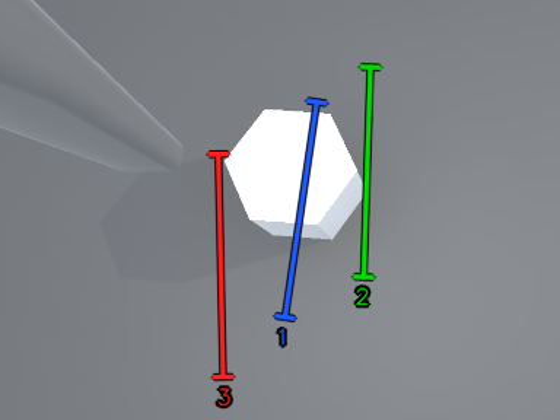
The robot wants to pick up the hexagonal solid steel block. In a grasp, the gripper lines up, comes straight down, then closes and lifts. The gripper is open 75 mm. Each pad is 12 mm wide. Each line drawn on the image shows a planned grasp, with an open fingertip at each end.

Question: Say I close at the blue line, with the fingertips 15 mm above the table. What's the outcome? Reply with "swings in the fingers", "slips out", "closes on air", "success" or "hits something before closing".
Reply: success
